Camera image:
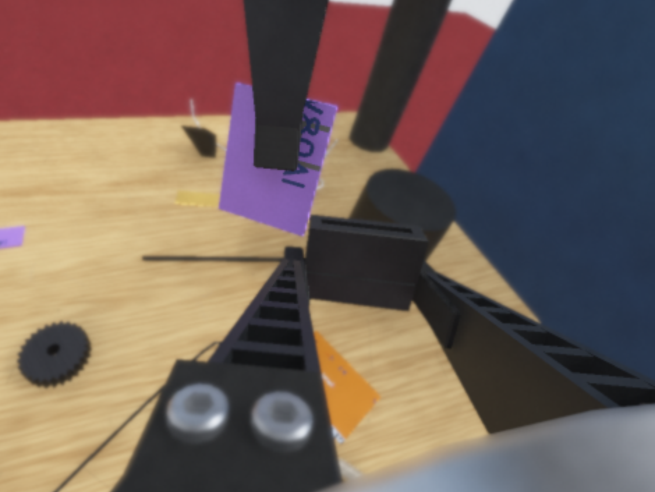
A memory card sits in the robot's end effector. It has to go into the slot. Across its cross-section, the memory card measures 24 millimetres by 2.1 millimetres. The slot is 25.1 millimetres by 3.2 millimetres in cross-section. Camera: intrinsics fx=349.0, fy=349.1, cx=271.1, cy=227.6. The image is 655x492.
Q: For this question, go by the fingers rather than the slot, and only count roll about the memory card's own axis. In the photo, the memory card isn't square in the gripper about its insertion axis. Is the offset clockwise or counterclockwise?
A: Clockwise

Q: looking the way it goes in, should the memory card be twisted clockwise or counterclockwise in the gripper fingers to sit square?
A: counterclockwise

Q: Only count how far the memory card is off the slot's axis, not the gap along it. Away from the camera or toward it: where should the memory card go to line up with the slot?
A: Away from it

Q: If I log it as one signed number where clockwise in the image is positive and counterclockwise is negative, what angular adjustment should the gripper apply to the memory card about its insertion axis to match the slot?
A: -12°

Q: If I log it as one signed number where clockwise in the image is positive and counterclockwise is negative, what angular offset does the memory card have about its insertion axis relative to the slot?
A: 12°

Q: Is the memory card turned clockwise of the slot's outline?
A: Yes.

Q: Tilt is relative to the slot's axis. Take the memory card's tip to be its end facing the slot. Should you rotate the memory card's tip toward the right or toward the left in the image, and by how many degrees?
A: Toward the right, 7°

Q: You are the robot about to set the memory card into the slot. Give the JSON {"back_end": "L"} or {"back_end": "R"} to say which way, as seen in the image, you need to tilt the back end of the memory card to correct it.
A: {"back_end": "L"}

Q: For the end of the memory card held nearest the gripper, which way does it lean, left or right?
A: right

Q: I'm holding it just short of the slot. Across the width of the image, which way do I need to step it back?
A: To the right.

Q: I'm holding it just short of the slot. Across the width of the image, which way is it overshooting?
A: To the left.

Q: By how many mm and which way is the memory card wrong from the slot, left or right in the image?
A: 28.5 mm left
